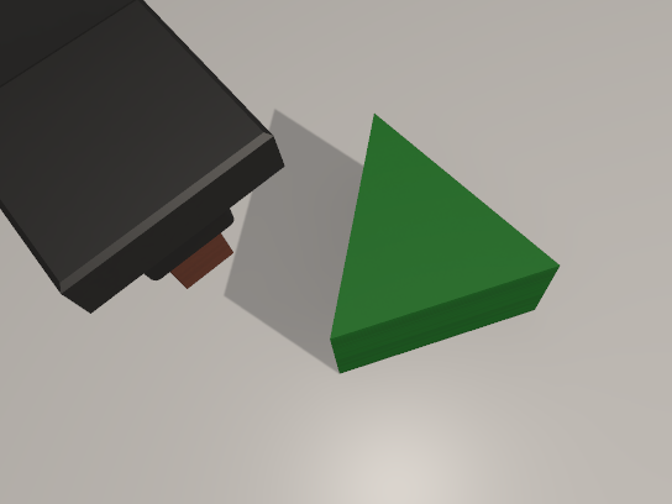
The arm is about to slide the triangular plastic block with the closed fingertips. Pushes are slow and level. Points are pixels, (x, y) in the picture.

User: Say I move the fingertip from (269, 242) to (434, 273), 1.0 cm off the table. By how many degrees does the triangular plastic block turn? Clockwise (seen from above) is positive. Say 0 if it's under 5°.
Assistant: 0
